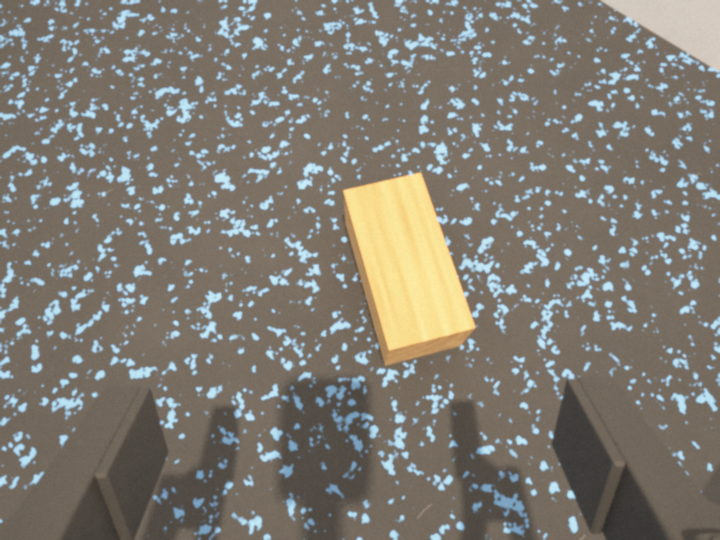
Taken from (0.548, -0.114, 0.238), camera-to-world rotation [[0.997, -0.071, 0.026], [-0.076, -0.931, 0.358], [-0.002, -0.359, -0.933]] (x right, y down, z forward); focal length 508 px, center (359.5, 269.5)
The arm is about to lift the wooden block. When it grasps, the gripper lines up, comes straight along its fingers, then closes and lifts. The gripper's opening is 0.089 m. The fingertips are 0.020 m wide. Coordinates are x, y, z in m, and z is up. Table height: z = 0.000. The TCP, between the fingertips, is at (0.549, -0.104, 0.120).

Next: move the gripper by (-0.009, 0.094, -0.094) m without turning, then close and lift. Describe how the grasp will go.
A finger hits the wooden block on the way in.
